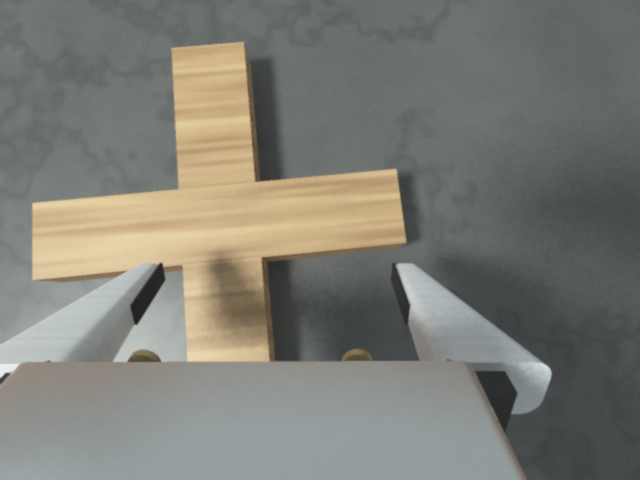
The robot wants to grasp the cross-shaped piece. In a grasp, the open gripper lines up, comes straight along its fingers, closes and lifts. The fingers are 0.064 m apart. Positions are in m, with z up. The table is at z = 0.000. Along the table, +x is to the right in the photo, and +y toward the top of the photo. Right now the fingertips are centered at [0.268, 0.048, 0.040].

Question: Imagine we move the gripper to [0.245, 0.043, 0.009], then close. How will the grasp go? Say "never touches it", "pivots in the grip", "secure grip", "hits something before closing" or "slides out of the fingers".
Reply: secure grip

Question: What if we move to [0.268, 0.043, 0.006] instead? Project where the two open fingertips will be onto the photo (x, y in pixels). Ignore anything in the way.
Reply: [197, 291] and [372, 291]

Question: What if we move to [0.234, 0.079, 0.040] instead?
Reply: [51, 166] and [271, 167]

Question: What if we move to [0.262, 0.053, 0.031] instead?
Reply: [158, 258] and [366, 258]

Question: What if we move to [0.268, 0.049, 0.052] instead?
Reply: [146, 266] and [400, 267]

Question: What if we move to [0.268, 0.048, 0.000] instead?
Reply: [203, 278] and [371, 278]

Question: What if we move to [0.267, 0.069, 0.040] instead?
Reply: [164, 197] and [385, 198]

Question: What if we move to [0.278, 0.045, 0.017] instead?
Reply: [218, 284] and [407, 285]

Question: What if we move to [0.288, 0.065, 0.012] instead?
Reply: [251, 231] and [429, 231]
